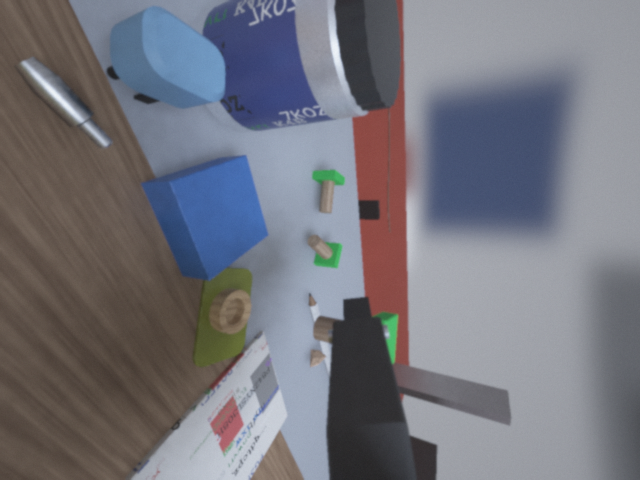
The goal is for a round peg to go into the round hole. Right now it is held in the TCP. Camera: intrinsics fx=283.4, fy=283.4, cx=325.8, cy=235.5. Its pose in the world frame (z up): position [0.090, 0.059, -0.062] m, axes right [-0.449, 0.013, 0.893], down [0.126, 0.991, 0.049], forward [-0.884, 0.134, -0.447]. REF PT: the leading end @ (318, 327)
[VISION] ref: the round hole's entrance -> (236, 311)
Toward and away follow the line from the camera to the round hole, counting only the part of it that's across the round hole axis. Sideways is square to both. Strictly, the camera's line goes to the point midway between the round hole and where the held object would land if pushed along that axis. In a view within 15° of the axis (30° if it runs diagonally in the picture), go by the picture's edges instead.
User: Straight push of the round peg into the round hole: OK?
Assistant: Yes. It's lined up and straight, so push it straight in.

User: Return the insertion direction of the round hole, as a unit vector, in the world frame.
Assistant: [0.00, 0.00, -1.00]

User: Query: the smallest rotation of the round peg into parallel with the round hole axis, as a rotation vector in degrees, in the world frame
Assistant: [0, 0, 0]

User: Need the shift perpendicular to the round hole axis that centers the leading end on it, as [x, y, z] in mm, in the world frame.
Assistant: [0.4, 1.2, 0.0]

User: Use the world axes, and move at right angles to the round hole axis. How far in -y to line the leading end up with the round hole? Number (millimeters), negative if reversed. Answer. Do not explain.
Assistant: -1.2

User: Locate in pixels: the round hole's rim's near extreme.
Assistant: (227, 309)

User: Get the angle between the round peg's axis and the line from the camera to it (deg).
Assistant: 64

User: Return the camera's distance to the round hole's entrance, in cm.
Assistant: 18.4 cm

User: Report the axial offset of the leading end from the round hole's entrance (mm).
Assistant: 55.8

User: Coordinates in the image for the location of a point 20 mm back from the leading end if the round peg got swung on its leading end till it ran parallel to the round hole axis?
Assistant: (355, 335)

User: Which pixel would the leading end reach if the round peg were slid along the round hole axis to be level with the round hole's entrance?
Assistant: (237, 309)

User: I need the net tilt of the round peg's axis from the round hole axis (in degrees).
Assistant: 0
